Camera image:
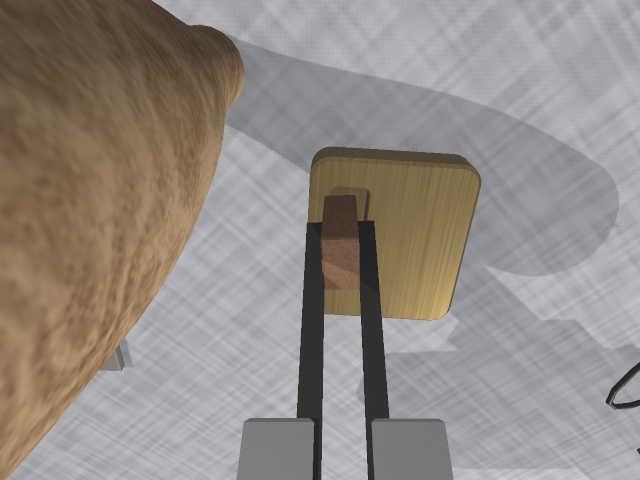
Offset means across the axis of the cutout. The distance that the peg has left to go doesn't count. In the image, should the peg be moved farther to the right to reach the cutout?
Yes

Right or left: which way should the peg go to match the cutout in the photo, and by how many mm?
Right, 2.3 mm

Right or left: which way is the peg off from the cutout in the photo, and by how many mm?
Left, 2.3 mm

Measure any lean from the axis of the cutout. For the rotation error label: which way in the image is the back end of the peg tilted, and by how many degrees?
Left, 2°

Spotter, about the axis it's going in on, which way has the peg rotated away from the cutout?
Counterclockwise

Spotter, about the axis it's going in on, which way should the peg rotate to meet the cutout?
Clockwise

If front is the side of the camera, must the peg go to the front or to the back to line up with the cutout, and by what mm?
To the front, 0.7 mm.

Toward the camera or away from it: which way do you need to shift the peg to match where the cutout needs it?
Toward
